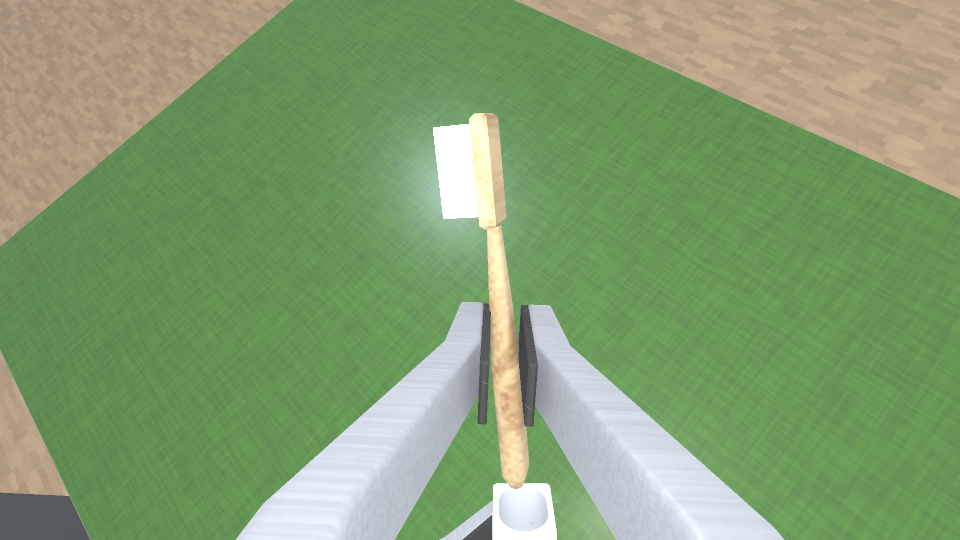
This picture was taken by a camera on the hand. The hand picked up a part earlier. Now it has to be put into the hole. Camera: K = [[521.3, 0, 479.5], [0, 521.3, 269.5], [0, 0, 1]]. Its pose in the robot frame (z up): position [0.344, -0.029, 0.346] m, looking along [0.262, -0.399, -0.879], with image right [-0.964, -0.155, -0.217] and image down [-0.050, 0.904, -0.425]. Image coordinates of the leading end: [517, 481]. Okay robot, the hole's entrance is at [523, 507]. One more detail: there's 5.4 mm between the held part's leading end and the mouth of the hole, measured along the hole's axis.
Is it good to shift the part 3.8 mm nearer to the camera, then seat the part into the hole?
Not yet. Swing the part's back end 4.1 degrees to the right, pivoting on its leading end. Roll it 13.4 degrees anticlockwise, as seen from its back end. Then make that move, and slide it straight in.
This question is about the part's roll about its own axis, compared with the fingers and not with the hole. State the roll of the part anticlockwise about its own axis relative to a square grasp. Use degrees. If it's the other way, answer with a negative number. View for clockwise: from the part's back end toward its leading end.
-13.5
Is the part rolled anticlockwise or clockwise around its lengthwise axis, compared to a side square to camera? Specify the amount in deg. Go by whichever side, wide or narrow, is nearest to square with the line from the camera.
Clockwise, 14.7 degrees
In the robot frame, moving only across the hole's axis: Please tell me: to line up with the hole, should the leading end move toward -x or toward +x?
-x
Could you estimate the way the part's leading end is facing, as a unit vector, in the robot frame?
[-0.07, 0.75, -0.66]
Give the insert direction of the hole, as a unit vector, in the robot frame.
[0.00, 0.76, -0.66]
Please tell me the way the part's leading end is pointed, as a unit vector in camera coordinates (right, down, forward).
[0.10, 0.96, 0.26]
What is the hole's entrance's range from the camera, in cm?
15.6 cm
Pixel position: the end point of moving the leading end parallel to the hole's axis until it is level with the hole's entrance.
[517, 497]
